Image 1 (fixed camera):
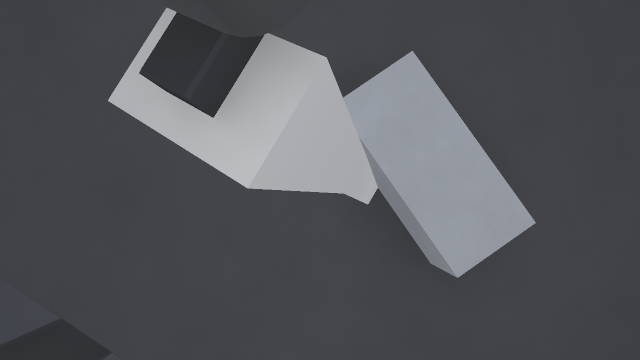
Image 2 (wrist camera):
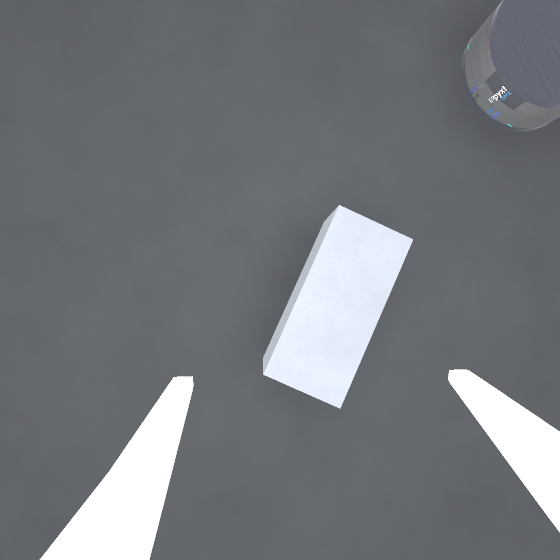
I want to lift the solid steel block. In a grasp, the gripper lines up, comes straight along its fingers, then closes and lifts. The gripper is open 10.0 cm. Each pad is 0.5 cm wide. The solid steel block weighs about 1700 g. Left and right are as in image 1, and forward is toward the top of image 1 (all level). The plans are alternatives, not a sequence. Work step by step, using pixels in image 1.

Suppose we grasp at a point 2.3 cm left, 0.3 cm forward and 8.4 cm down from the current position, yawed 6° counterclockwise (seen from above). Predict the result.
Open fingertips: [319, 191] and [391, 32]
Their height above the table: 1.5 cm
Way in: clear.
The fingers overlap it by 3.2 cm from their tips.
They meet a corner or a slope.
That's too steep for friction to hold.
Answer: It slips out as the fingers close.

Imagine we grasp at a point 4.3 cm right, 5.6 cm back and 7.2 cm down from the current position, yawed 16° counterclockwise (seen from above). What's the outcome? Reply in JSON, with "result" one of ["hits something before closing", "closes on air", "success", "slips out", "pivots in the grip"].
Open fingertips: [462, 309] and [505, 124]
Their height above the table: 2.7 cm
Way in: clear.
The fingers overlap it by 2.1 cm from their tips.
They meet a corner or a slope.
That's too steep for friction to hold.
Answer: {"result": "slips out"}
